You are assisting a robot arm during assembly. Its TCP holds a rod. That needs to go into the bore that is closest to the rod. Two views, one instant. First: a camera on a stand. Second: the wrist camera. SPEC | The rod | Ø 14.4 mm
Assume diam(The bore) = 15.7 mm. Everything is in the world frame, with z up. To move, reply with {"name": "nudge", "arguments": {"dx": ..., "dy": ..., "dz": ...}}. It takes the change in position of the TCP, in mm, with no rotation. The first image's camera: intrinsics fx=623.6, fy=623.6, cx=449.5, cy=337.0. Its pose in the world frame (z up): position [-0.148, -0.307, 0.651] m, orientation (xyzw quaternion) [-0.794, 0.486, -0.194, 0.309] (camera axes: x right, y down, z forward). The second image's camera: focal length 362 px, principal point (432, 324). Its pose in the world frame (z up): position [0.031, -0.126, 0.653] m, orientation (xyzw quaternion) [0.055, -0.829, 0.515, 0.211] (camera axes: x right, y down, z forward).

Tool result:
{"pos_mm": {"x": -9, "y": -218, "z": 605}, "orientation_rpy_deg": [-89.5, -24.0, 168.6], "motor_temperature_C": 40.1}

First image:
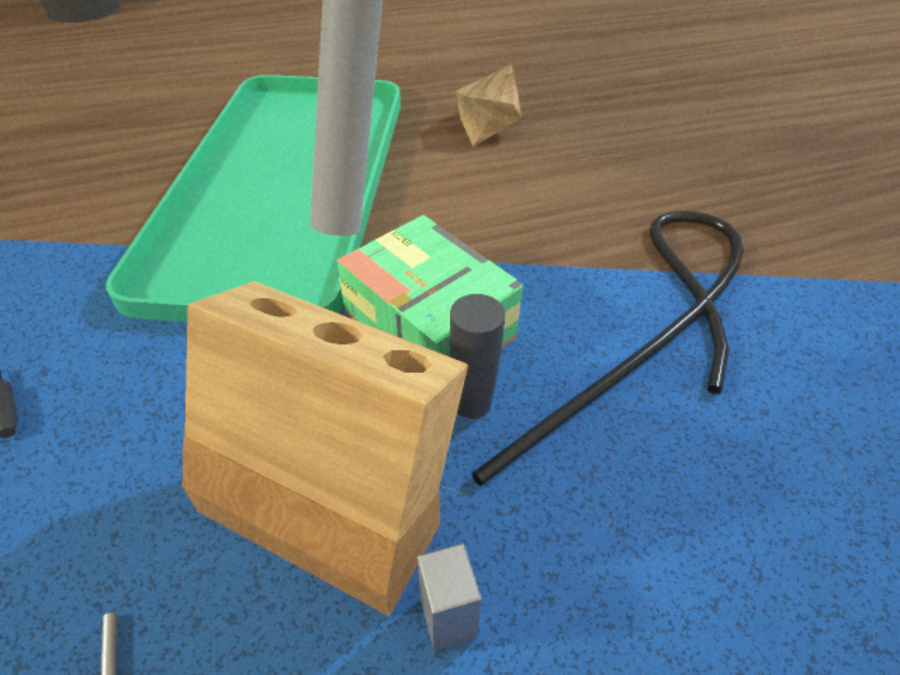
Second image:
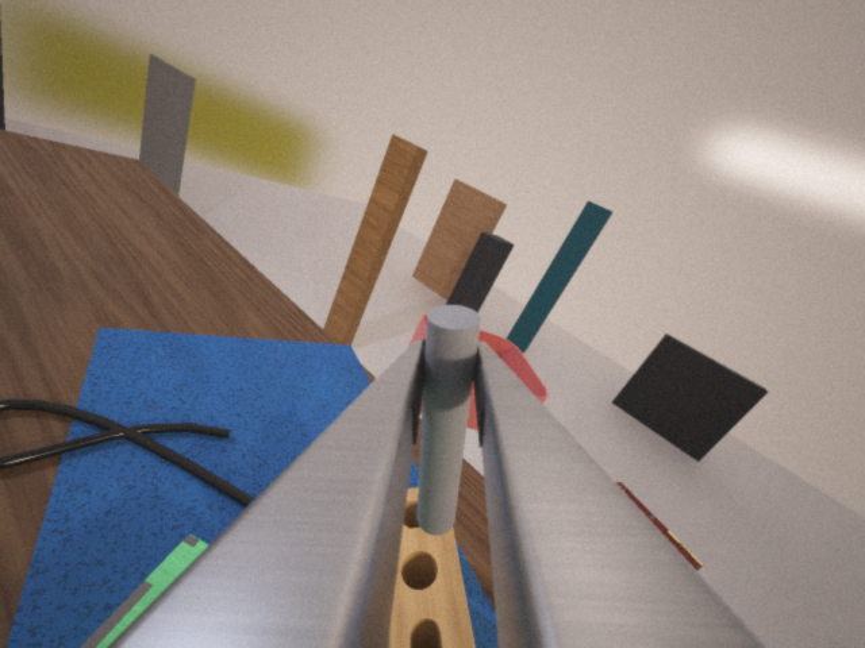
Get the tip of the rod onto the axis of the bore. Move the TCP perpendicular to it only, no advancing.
{"name": "nudge", "arguments": {"dx": 6, "dy": -1, "dz": -3}}
